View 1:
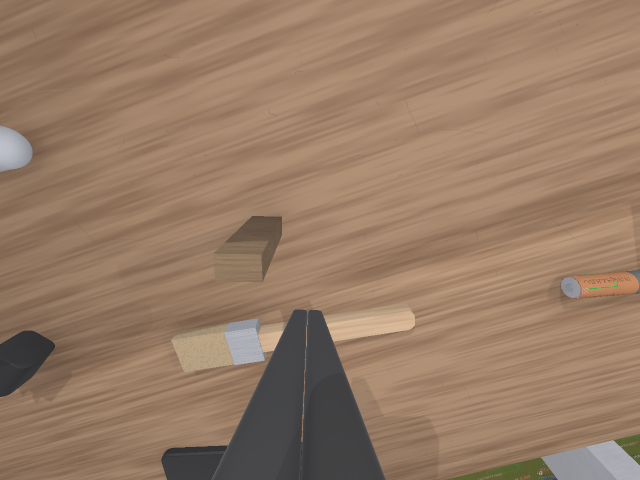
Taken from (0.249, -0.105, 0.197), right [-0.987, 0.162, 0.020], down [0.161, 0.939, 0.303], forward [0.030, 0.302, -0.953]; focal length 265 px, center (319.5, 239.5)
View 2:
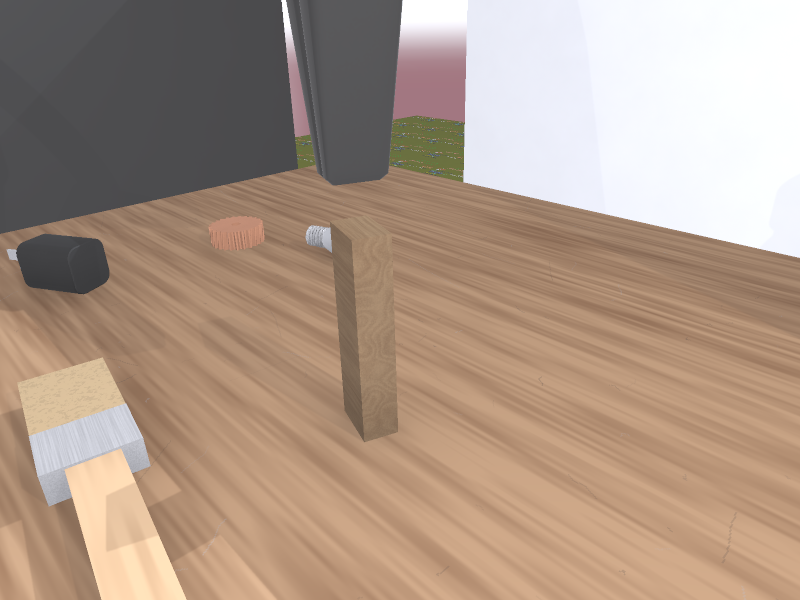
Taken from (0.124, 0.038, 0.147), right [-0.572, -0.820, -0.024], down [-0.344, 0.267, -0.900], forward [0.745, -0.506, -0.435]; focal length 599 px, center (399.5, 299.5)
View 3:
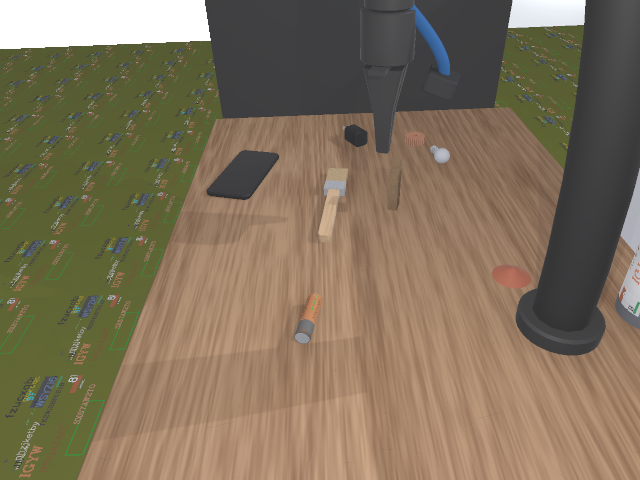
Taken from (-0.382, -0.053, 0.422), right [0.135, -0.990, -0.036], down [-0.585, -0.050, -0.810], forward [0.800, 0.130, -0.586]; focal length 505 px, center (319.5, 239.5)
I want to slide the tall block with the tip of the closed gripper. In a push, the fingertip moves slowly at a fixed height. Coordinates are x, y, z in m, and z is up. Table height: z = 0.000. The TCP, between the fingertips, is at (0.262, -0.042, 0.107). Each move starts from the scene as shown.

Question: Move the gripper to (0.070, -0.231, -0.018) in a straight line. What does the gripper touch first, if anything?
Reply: The table

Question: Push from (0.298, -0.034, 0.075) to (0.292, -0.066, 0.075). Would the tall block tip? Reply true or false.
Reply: true
